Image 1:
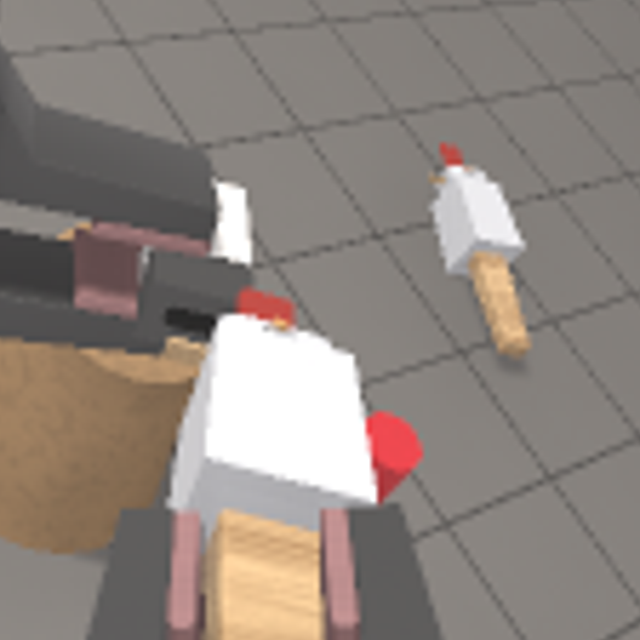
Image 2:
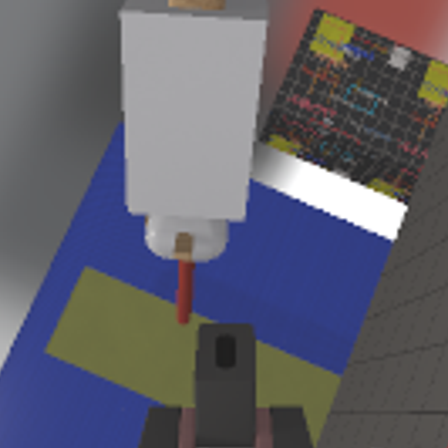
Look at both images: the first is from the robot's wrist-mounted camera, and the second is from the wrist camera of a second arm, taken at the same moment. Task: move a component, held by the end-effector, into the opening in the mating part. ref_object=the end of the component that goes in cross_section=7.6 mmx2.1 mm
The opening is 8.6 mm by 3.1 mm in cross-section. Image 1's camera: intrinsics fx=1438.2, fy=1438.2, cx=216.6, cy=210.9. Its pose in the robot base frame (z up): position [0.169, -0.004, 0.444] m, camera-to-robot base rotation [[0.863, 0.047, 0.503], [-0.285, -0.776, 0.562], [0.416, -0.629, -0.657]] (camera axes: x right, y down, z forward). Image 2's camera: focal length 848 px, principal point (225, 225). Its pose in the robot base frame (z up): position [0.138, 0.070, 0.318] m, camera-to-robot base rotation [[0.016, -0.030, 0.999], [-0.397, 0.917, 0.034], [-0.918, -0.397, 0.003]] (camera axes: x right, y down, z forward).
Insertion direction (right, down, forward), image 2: [0.00, 0.89, 0.45]
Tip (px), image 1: (266, 300)
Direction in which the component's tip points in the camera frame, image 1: [0.03, -0.45, 0.89]
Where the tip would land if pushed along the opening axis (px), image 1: (265, 293)
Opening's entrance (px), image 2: (225, 350)
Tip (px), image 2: (184, 311)
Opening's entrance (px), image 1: (195, 322)
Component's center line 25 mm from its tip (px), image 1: (265, 412)
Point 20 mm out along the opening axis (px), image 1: (196, 403)
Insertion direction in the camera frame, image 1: [-0.02, -0.40, 0.91]

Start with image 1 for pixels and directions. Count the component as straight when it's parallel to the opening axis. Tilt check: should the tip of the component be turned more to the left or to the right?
left

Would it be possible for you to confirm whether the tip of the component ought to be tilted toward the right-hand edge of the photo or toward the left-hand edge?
It ought to be tilted toward the left-hand edge.

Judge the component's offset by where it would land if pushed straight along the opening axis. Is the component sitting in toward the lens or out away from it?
in

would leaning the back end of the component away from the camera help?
no

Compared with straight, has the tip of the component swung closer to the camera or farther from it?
closer
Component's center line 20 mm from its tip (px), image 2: (189, 196)

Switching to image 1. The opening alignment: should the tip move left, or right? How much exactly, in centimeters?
Left, 0.92 cm
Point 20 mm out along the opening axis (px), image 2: (225, 229)

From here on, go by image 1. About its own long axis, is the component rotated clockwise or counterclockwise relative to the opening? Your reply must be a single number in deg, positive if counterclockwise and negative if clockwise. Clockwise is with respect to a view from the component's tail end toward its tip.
-1

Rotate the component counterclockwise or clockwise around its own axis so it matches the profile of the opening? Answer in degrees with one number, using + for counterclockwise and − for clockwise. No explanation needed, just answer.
1
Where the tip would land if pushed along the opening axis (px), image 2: (185, 322)
